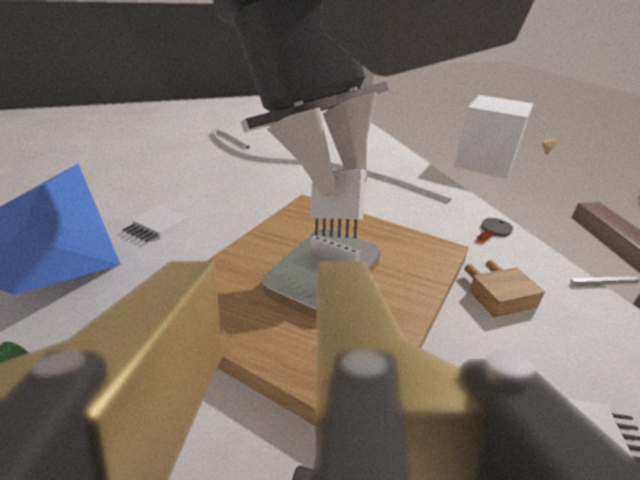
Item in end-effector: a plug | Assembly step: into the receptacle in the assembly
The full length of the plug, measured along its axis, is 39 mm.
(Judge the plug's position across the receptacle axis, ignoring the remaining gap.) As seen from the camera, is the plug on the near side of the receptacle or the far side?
near
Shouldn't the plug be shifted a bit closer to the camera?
No
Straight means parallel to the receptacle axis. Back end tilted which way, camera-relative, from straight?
Away from the camera.
